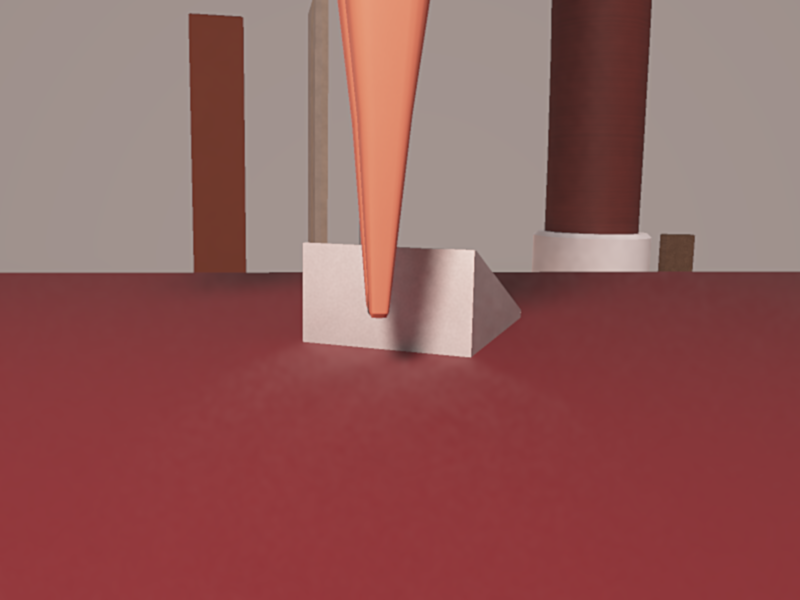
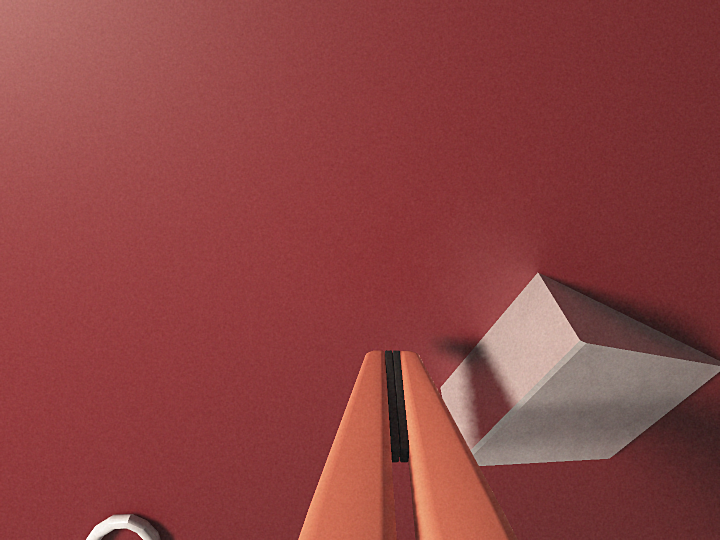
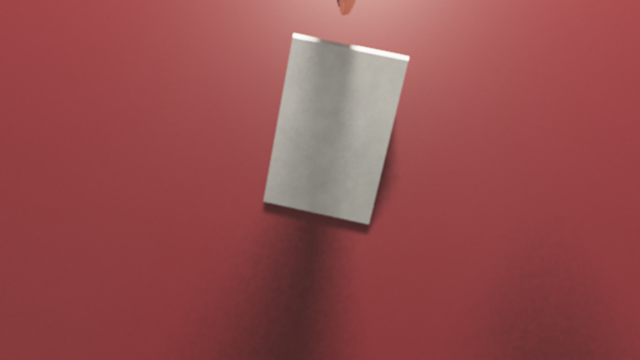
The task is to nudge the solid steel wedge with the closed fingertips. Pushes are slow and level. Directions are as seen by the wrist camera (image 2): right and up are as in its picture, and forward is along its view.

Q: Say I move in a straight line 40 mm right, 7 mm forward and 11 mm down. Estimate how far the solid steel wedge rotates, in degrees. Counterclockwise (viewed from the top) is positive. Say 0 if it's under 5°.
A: 0
